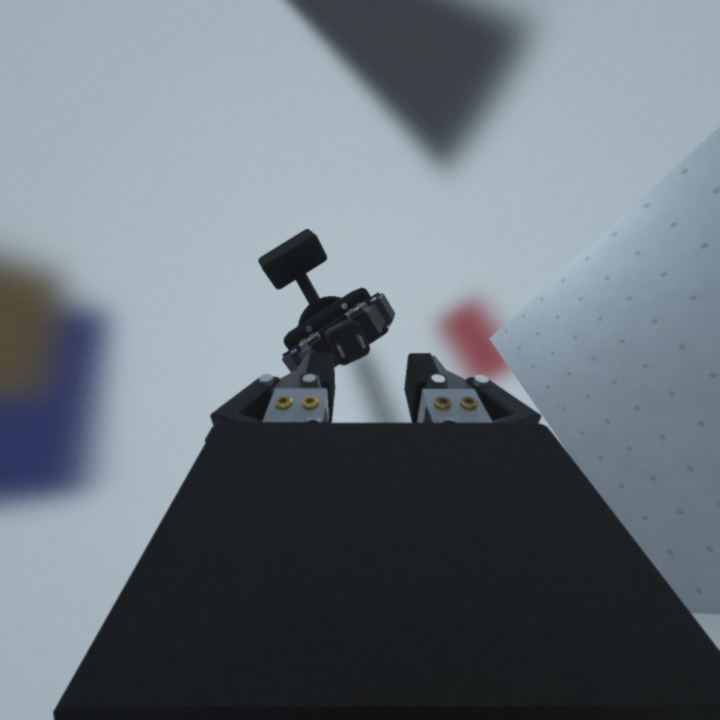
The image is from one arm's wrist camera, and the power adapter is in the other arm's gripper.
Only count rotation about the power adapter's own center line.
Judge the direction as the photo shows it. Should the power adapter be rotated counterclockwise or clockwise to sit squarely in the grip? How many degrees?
Counterclockwise, 8 deg
